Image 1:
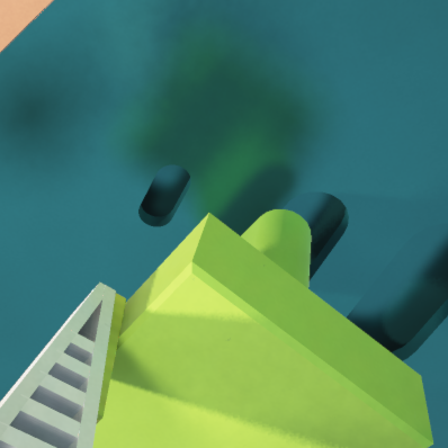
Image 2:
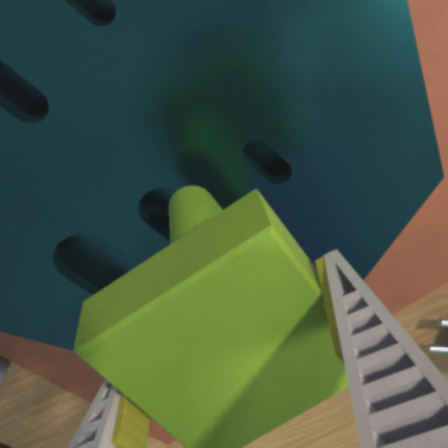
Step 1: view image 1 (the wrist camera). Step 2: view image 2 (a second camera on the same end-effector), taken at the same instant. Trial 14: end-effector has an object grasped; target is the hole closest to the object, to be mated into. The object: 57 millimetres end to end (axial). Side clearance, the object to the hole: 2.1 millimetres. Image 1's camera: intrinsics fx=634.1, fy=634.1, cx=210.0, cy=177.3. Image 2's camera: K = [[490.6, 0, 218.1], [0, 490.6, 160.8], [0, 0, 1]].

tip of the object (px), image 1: (253,261)
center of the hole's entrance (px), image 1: (293,251)
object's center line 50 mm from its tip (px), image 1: (224,409)
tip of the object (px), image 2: (210,228)
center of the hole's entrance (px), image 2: (187,227)
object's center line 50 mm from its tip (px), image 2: (231,340)
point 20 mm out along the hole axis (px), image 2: (183,266)
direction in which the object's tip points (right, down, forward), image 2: [-0.12, -0.40, 0.91]
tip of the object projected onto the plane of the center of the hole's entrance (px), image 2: (211,206)
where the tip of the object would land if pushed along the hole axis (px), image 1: (251,234)
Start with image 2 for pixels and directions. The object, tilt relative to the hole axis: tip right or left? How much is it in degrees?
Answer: left, 6°
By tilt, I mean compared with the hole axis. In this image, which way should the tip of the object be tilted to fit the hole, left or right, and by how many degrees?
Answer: Right, 6 degrees
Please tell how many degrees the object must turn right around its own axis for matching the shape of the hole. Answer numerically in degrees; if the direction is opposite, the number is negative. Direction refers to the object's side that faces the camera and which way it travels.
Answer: -11
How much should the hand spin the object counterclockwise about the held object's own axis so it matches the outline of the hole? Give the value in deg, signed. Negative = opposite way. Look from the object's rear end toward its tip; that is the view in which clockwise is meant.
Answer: 11
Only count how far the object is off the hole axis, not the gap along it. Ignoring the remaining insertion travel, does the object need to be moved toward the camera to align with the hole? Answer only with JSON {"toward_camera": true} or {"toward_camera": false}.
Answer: {"toward_camera": false}
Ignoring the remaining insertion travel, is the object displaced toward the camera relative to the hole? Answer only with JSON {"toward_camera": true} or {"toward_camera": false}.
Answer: {"toward_camera": true}
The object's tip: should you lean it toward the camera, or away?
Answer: toward
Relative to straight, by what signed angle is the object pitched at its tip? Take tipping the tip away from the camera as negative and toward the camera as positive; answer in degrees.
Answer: -8°
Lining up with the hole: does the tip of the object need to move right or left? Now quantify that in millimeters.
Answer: left, 8.0 mm
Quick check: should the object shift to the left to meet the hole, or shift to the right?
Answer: It should shift to the left.
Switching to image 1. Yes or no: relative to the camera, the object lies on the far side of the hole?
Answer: No
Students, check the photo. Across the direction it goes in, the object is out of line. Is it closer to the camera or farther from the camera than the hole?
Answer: Closer
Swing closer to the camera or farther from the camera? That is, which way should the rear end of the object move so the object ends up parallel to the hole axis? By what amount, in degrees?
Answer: farther, 6°
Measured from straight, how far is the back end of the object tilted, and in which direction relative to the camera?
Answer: 6°, toward the camera
